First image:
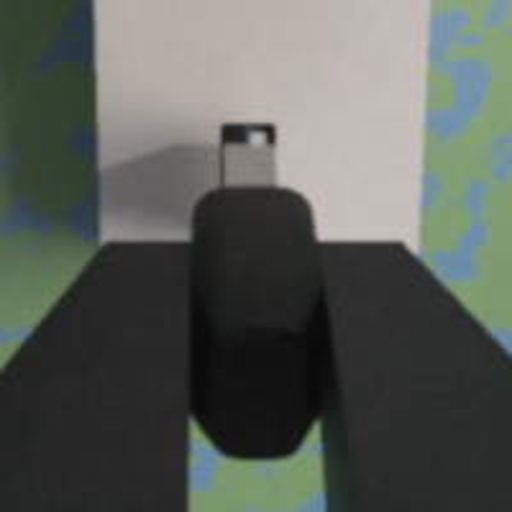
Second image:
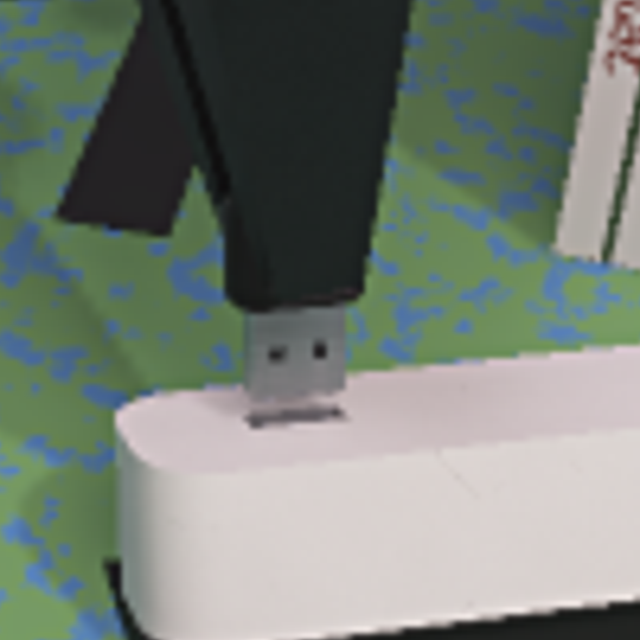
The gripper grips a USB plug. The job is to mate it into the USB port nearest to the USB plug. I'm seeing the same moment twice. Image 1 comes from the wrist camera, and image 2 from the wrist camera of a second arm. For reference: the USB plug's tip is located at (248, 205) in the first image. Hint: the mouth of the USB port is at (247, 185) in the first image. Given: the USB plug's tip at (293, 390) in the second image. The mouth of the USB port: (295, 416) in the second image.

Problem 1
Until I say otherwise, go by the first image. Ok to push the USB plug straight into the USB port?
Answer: Yes. It's lined up and straight, so slide it straight in.
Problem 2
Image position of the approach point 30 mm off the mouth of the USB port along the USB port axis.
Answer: (257, 369)
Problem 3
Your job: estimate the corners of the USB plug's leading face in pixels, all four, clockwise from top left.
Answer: (223, 143), (274, 143), (272, 265), (222, 265)
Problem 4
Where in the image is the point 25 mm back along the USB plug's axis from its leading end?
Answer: (256, 360)
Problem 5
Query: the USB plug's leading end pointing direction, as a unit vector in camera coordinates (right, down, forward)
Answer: [0.00, -0.34, 0.94]
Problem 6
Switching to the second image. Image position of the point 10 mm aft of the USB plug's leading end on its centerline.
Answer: (293, 313)
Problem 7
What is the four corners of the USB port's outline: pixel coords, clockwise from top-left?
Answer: (241, 415), (337, 405), (350, 418), (252, 428)
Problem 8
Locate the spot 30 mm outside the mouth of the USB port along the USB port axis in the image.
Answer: (294, 181)
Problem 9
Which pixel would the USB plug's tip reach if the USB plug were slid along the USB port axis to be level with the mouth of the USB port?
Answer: (294, 417)
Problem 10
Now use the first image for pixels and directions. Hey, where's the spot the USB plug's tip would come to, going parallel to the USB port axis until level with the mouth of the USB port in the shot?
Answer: (247, 187)
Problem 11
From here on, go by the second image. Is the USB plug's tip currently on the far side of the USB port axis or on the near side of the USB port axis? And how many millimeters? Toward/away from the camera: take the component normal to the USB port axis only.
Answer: 0.0 mm
